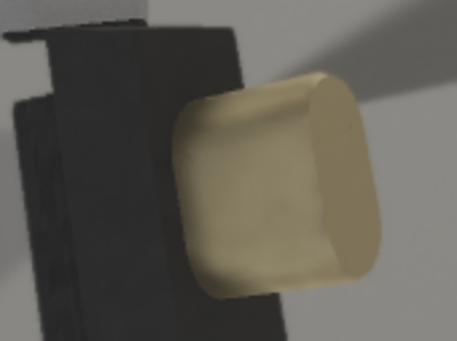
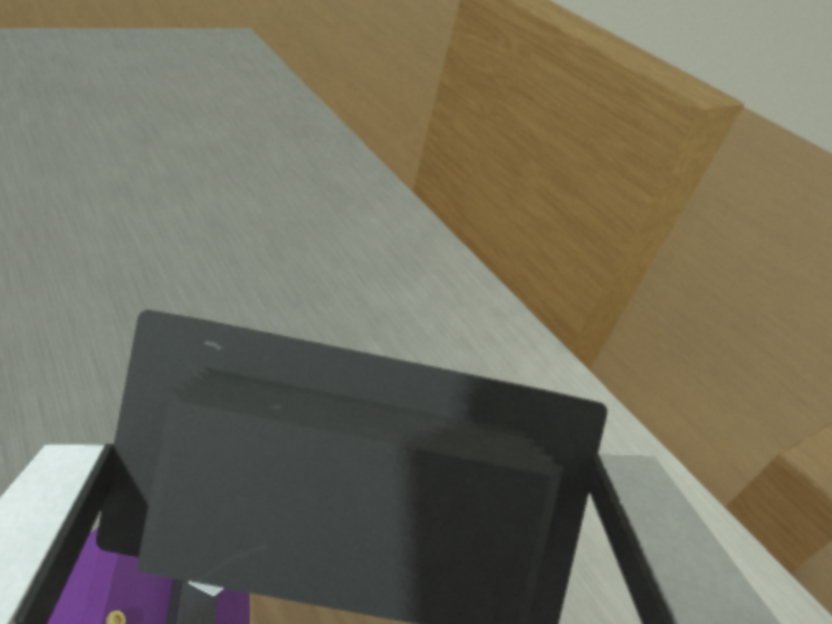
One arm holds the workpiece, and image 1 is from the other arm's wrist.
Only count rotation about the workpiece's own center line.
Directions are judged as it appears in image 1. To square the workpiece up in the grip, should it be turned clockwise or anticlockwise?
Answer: clockwise
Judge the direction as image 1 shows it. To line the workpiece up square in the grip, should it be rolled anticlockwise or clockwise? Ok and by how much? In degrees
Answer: clockwise, 10.3°
